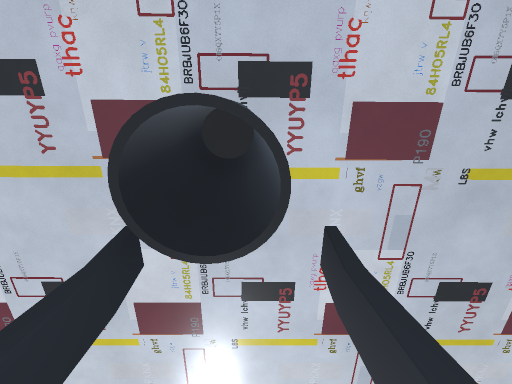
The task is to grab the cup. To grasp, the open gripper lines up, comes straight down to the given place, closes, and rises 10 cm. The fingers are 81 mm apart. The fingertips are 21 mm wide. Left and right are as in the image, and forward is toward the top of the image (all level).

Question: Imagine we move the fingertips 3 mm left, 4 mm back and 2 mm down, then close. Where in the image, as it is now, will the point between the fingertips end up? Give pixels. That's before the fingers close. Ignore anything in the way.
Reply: (226, 252)

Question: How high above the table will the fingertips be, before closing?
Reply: 86 mm

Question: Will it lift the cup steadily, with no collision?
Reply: No
